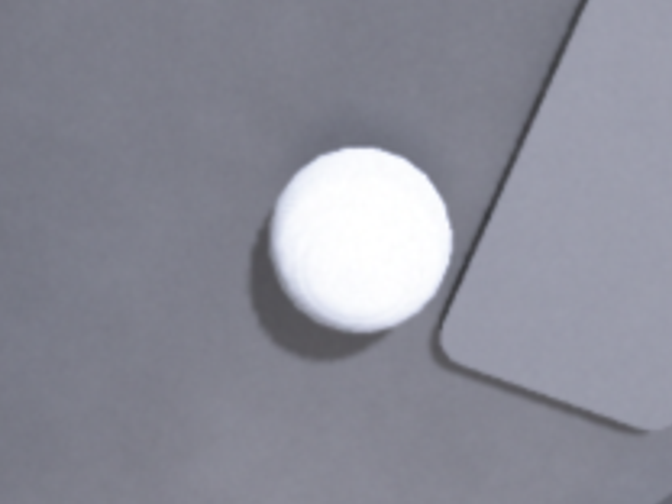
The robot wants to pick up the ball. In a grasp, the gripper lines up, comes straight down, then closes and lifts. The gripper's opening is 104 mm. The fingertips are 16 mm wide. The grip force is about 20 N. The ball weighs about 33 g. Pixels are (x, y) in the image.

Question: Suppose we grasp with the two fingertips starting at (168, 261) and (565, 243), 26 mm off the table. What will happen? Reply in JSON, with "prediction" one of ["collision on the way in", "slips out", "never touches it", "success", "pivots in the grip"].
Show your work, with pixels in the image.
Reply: Way in: clear.
The fingers overlap it by 21 mm from their tips.
Width at the pads: 46 mm
Once gripped, the pads press on it about 10° from head-on.
Weight: about 33 g
Center of mass: (360, 241), 2 mm horizontally from the middle of where it's gripped
The pads can hold that.
Answer: {"prediction": "success"}
